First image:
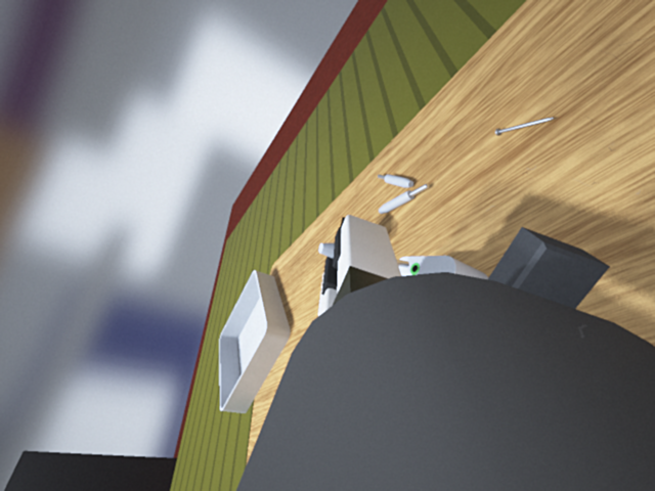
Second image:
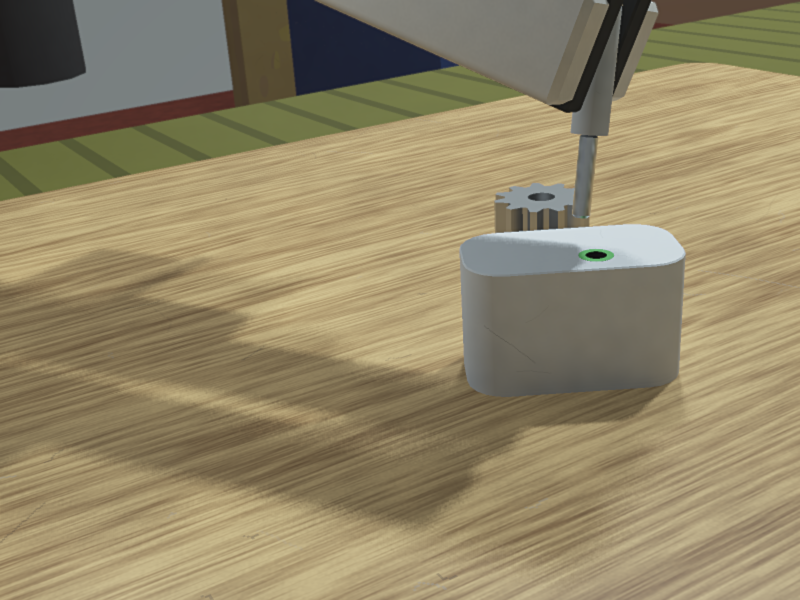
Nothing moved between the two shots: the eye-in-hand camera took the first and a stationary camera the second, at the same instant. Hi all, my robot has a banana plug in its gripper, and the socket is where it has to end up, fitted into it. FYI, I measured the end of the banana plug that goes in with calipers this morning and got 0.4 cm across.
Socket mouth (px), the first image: [414, 268]
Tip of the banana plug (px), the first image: [408, 264]
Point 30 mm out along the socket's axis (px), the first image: [377, 252]
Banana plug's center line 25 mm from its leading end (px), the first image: [370, 257]
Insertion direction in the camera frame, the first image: [0.83, 0.34, 0.45]
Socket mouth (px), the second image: [596, 255]
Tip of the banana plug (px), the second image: [580, 217]
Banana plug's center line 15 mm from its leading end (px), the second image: [587, 148]
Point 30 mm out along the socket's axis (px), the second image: [598, 121]
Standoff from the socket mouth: 8.9 mm
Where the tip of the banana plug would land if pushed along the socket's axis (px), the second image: [580, 255]
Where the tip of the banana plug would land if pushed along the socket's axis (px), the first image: [418, 269]
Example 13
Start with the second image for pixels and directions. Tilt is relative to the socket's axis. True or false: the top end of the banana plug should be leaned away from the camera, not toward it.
False
